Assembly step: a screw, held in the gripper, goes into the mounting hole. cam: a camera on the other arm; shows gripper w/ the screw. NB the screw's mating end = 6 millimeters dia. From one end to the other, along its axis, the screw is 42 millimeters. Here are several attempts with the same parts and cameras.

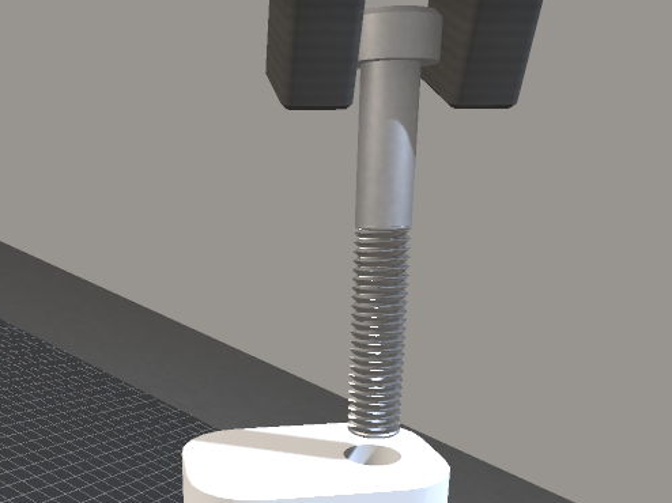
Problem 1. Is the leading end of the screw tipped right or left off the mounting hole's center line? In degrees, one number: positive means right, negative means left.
0
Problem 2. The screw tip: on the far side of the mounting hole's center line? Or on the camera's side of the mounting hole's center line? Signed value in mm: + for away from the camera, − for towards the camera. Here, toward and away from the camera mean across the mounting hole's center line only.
0
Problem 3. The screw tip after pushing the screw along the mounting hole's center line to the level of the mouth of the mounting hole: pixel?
(372, 454)
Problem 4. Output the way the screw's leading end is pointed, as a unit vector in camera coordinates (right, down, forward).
[0.01, 0.95, 0.31]
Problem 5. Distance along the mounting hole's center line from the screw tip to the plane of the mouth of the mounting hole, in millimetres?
3 mm

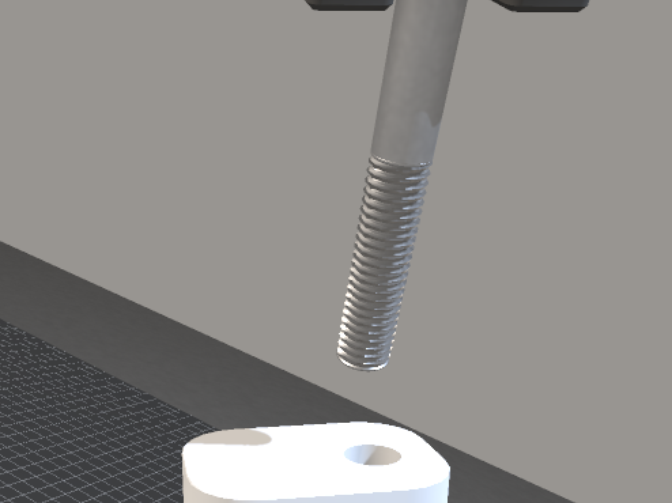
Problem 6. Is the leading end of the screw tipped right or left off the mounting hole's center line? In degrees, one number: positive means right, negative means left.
-7
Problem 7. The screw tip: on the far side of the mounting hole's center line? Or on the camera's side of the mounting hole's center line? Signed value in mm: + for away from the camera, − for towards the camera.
1
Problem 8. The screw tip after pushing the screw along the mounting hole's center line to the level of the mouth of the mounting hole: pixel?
(358, 451)
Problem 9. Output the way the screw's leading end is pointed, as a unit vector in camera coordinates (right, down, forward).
[-0.06, 0.81, 0.59]
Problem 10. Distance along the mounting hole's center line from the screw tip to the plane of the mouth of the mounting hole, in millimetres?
11 mm

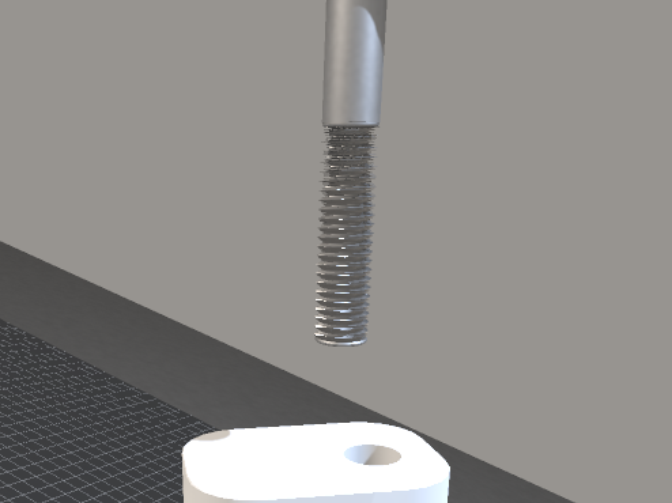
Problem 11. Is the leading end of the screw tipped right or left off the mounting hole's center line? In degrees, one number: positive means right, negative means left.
-1
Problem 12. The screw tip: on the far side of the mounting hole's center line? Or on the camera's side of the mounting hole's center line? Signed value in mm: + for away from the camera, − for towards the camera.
1
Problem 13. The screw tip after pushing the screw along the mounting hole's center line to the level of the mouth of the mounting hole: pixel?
(337, 449)
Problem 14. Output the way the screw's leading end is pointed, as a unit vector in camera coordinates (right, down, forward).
[0.00, 0.94, 0.33]
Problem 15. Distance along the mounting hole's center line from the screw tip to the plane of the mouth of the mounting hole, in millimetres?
13 mm

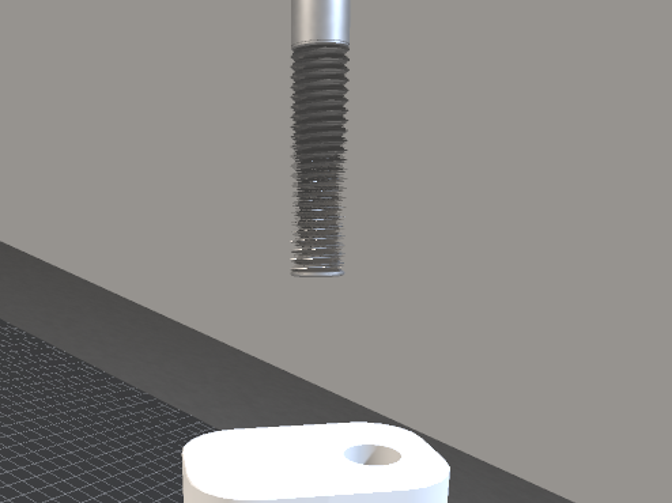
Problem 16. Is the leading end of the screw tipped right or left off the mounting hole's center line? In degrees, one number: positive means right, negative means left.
1
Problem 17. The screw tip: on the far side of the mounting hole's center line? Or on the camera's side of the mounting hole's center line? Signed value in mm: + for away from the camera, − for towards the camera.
0
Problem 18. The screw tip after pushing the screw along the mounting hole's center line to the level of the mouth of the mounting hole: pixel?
(313, 451)
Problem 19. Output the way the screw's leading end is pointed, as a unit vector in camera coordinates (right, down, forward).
[0.02, 0.97, 0.25]
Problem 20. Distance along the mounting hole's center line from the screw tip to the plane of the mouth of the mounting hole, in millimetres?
20 mm

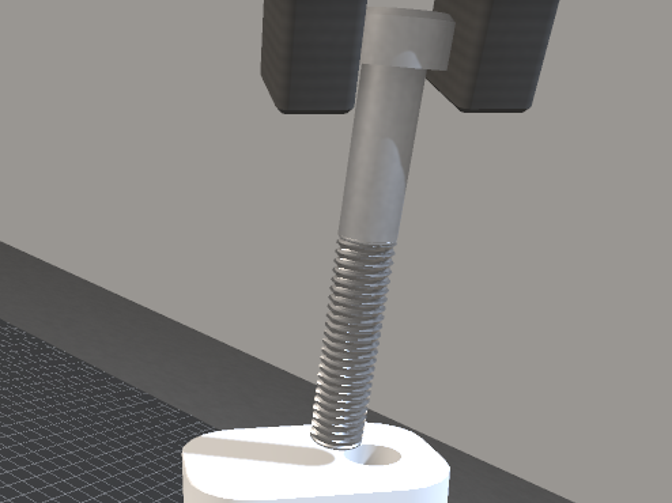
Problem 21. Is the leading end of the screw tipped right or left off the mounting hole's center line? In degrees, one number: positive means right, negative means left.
-6
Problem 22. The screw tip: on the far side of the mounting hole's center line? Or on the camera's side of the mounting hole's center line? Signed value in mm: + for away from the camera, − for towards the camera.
-2
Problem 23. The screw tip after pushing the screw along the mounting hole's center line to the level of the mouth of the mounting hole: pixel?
(335, 459)
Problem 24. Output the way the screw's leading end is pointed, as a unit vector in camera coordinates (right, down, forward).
[-0.08, 0.90, 0.43]
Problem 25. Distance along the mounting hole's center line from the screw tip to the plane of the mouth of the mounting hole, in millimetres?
3 mm

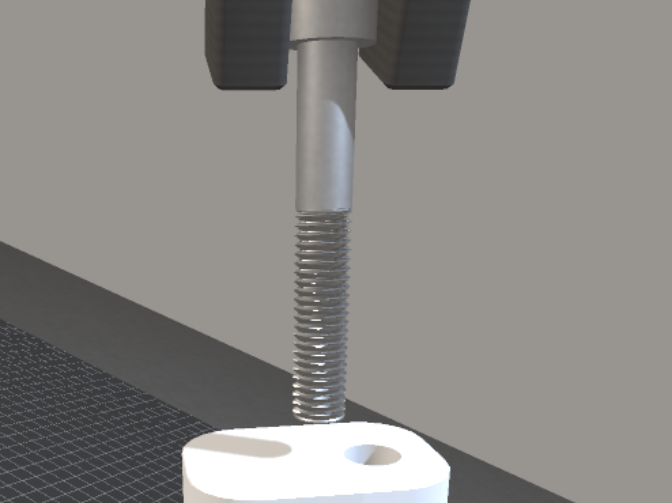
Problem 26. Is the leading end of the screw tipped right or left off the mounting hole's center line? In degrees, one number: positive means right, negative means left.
0
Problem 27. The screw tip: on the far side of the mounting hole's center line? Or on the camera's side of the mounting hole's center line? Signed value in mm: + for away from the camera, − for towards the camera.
-1
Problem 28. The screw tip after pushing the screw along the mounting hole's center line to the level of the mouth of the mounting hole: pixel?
(317, 455)
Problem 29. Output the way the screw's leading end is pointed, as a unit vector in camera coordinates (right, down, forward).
[0.01, 0.95, 0.31]
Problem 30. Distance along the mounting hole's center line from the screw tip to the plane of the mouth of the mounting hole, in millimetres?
5 mm

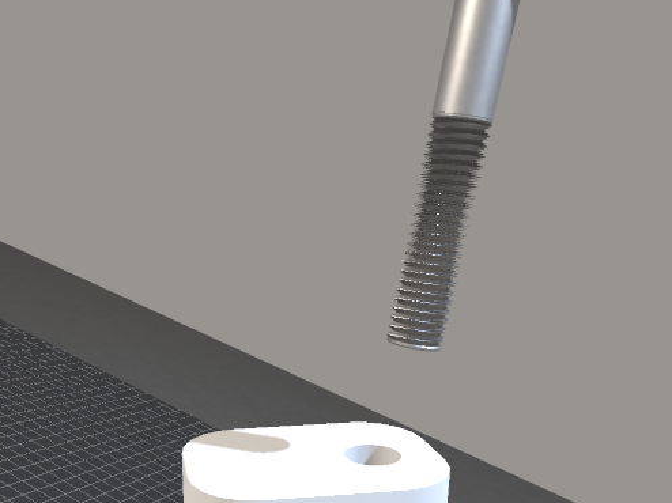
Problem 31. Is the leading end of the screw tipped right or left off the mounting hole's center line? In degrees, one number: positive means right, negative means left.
-8
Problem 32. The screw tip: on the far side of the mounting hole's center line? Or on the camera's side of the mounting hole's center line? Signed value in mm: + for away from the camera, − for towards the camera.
-2
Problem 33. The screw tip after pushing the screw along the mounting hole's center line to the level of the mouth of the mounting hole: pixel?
(406, 463)
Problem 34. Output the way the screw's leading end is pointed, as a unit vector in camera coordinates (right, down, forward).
[-0.14, 0.95, 0.27]
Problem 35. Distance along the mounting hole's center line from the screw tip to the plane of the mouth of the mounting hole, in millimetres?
13 mm

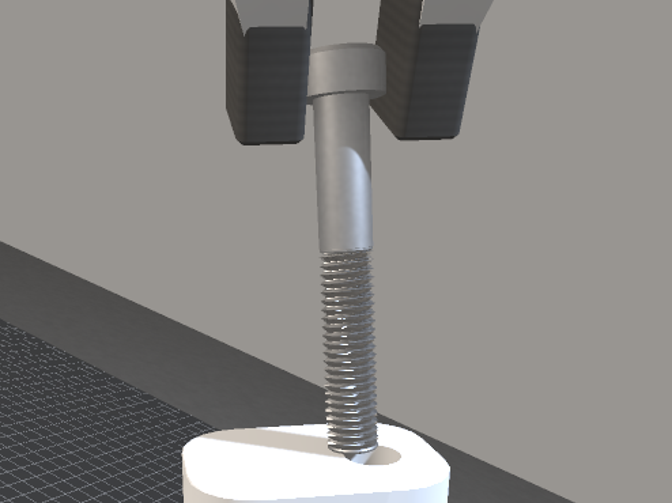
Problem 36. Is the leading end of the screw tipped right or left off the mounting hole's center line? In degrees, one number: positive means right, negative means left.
4
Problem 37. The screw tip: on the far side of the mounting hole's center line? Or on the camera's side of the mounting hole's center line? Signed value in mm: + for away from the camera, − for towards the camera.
1
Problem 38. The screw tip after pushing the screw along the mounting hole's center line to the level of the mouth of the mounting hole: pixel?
(352, 450)
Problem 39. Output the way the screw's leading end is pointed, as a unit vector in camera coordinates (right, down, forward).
[0.07, 0.97, 0.24]
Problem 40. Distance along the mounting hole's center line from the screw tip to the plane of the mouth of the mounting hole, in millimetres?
0 mm
